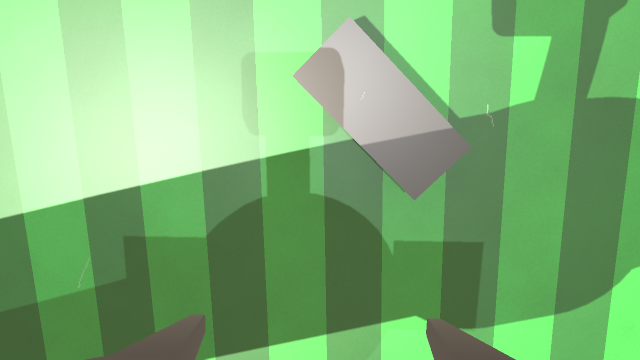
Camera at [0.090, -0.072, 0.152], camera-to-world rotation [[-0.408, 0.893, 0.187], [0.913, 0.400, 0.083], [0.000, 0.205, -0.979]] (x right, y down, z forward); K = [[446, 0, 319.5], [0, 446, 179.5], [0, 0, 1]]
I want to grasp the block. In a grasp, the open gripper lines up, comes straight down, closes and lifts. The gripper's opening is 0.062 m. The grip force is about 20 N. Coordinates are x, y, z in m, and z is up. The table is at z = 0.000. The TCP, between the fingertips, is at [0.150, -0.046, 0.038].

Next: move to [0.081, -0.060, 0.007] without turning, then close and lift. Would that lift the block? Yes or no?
Yes

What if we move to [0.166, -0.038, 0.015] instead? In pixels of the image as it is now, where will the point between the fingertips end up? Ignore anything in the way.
[319, 339]

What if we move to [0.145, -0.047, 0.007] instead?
[320, 266]

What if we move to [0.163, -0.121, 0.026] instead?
[68, 249]

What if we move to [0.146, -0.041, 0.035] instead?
[337, 317]

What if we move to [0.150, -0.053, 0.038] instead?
[293, 314]
